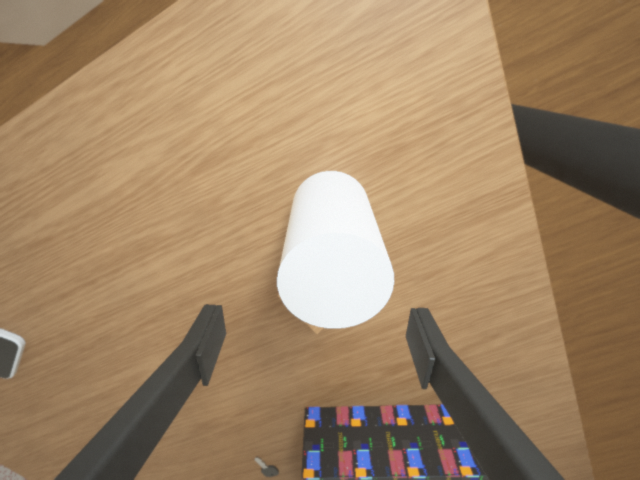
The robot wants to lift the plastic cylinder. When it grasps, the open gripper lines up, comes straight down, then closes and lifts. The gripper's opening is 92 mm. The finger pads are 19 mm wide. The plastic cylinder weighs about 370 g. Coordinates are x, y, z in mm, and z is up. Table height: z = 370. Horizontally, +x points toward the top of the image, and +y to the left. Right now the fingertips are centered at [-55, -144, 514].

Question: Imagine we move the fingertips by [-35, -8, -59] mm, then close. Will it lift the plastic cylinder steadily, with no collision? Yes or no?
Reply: No
